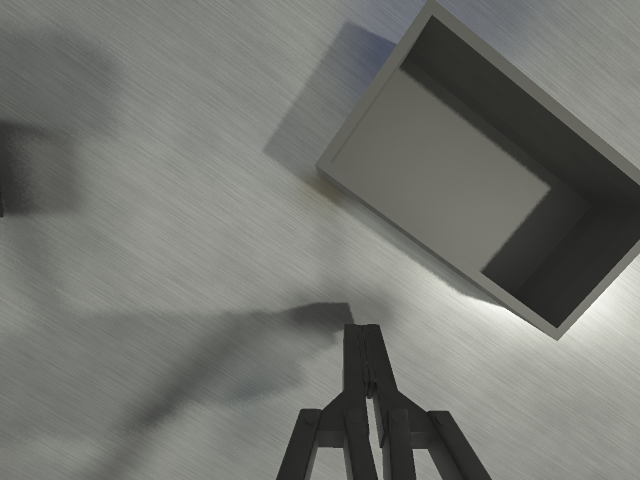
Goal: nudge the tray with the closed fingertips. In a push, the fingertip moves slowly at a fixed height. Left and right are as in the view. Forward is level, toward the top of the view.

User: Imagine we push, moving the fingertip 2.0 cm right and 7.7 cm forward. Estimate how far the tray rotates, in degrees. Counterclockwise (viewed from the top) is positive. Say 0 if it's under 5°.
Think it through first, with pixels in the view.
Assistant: The push goes from [360, 333] to [410, 170].
In the view, it goes mostly up.
The center of mass is at [470, 186].
The push's line passes left of the center of mass.
Pushing up, left of the center of mass, turns it clockwise.
Answer: -25
